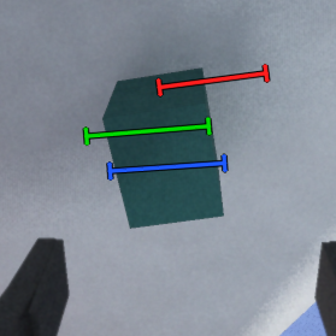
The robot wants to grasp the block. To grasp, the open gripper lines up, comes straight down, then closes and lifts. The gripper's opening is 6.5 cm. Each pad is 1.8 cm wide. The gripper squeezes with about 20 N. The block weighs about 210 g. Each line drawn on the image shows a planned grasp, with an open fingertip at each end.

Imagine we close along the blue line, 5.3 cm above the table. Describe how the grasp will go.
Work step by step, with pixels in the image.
Open fingertips: (110, 171) and (224, 163)
Way in: clear.
The fingers overlap it by 0.7 cm from their tips.
Width at the pads: 5.6 cm
Once gripped, the pads press on it about 5° from head-on.
Weight: about 210 g
Center of mass: (167, 145), 0.2 cm horizontally from the middle of where it's gripped
The pads can hold that.
Answer: It's held firmly, and lifts cleanly.
